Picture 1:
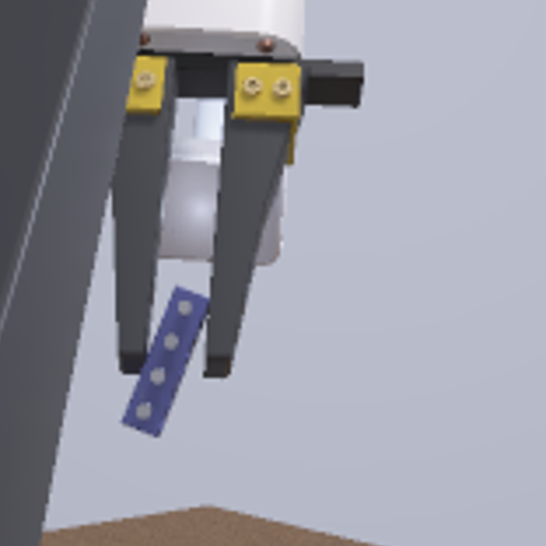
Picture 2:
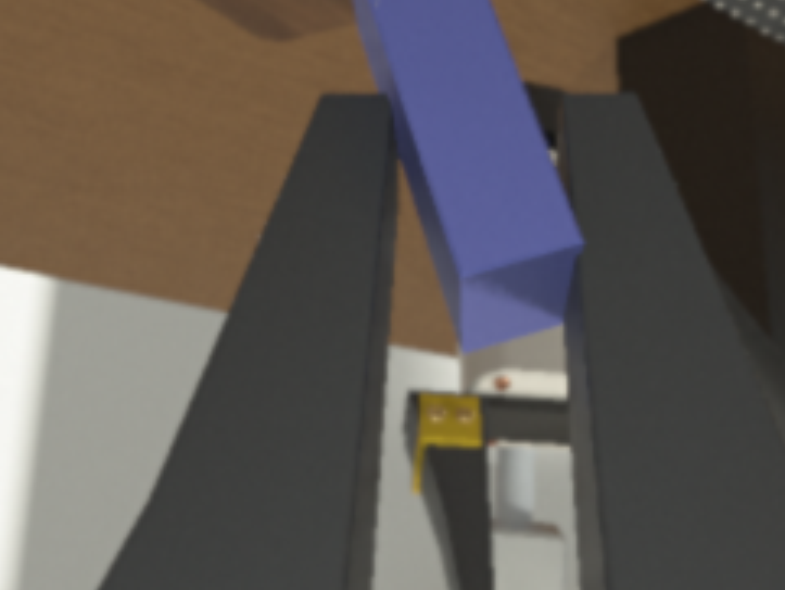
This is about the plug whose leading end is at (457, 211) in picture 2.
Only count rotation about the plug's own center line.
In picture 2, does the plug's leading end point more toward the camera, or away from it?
away
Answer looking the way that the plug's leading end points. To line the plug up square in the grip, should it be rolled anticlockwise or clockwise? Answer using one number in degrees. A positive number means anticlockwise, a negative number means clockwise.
-18
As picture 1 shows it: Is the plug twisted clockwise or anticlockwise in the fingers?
clockwise
